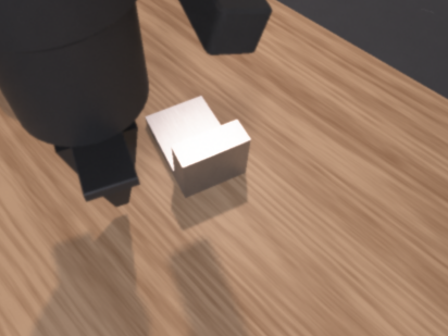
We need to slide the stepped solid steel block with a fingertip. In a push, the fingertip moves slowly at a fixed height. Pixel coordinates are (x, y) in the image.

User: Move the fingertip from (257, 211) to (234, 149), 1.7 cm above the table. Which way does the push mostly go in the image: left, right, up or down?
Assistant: up

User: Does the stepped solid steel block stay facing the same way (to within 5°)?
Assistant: No
